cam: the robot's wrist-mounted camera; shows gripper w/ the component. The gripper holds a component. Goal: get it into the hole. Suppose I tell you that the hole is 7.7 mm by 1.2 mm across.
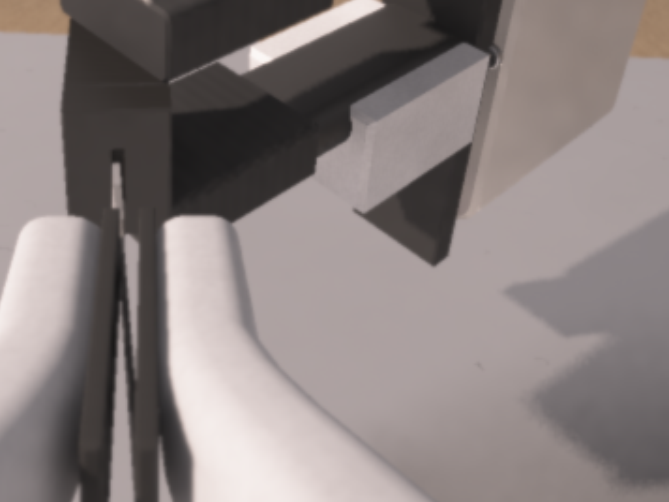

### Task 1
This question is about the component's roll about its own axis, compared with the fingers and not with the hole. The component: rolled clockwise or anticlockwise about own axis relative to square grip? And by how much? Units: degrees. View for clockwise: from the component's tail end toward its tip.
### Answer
1° anticlockwise
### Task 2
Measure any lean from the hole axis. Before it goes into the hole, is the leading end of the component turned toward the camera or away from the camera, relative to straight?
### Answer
away
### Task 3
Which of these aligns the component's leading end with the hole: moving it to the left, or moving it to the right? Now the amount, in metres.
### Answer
0.0002 m right
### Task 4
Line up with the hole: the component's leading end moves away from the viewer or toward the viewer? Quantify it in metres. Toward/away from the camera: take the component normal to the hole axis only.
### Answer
0.0049 m away
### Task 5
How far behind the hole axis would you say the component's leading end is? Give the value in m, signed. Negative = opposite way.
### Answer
-0.0049
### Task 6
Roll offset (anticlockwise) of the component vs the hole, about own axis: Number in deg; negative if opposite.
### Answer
0
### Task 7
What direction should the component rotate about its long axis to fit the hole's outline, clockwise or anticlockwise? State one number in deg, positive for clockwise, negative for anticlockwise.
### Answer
0
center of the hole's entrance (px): (118, 176)
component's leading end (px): (116, 192)
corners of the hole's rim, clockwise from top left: (112, 151), (122, 151), (123, 201), (114, 201)
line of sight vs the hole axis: 40°
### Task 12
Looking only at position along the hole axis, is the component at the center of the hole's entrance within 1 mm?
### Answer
no
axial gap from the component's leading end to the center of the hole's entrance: 0.0085 m
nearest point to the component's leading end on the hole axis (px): (117, 226)
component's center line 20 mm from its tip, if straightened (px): (115, 343)
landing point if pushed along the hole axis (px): (116, 143)
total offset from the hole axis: 0.0049 m
